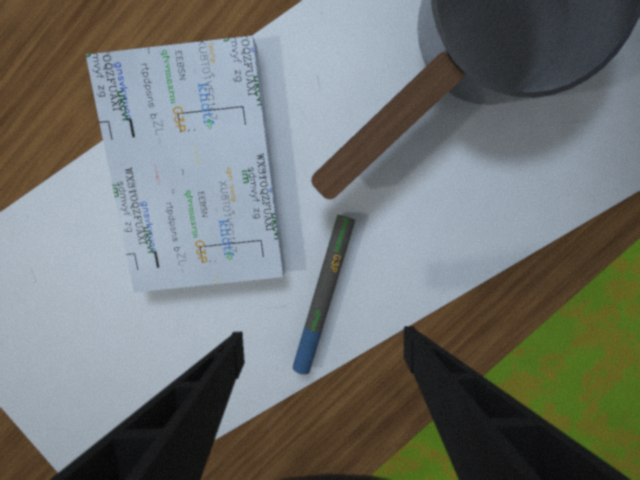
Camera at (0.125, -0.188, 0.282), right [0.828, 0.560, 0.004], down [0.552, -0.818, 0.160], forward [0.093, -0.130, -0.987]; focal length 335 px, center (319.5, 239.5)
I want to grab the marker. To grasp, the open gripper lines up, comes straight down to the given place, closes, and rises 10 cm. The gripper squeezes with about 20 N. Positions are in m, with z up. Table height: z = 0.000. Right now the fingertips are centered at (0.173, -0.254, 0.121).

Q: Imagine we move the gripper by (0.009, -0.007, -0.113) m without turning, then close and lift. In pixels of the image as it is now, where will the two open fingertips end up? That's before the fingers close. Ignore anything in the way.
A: (277, 295) and (373, 292)

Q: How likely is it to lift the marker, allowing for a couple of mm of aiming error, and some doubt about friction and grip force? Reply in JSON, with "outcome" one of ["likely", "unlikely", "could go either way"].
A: {"outcome": "could go either way"}

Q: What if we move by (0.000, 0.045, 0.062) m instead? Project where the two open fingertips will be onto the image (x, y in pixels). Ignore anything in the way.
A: (276, 330) and (537, 322)

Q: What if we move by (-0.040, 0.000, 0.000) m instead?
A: (176, 305) and (339, 300)

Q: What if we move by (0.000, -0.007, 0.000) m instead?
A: (237, 357) and (395, 352)

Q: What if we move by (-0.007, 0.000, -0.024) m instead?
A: (243, 321) and (383, 316)

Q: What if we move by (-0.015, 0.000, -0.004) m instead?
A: (221, 328) and (378, 323)

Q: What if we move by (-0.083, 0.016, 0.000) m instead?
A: (115, 232) and (284, 227)

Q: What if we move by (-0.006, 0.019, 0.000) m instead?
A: (254, 312) and (416, 306)

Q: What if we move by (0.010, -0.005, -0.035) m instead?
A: (266, 335) and (398, 330)
